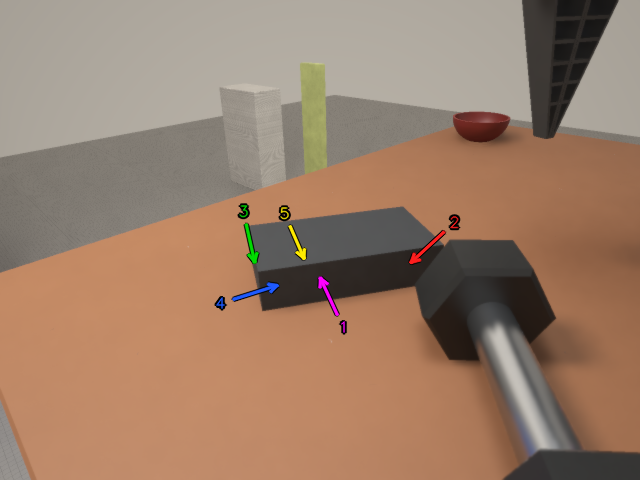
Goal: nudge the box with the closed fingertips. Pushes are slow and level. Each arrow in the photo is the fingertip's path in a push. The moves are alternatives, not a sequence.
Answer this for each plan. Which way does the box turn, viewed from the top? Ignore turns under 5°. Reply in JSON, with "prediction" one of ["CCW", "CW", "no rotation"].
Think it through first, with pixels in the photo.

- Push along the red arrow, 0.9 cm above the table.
Center of mass: (340, 253)
Path: (443, 232) to (411, 262)
Looking along the push, its line passes 4.6 cm left of the center of mass.
Pushing on the left turns it clockwise.
Answer: {"prediction": "CW"}

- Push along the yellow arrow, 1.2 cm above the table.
Center of mass: (340, 253)
Path: (290, 226) to (303, 258)
Looking along the push, its line passes 2.7 cm right of the center of mass.
Pushing on the right turns it counterclockwise.
Answer: {"prediction": "CCW"}

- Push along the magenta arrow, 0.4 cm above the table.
Center of mass: (340, 253)
Path: (337, 314) to (320, 278)
Looking along the push, its line passes 1.9 cm left of the center of mass.
Pushing on the left turns it clockwise.
Answer: {"prediction": "CW"}
